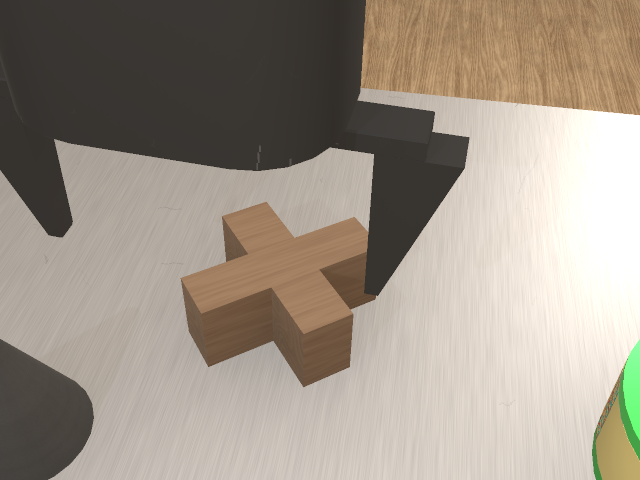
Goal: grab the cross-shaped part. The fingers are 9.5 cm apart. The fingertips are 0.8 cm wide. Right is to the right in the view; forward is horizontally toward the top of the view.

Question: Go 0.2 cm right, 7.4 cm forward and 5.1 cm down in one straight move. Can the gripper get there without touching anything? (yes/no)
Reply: no
